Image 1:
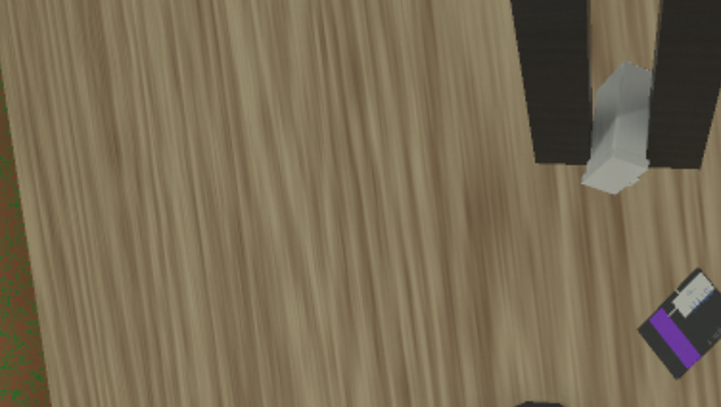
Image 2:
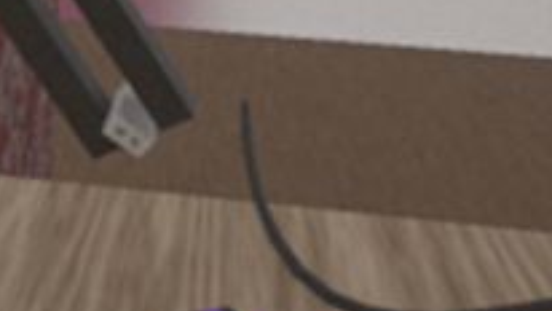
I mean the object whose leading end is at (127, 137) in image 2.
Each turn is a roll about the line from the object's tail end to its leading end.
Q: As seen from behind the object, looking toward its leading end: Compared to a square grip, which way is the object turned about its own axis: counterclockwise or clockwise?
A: clockwise
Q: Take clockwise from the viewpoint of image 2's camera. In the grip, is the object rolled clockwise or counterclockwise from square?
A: counterclockwise
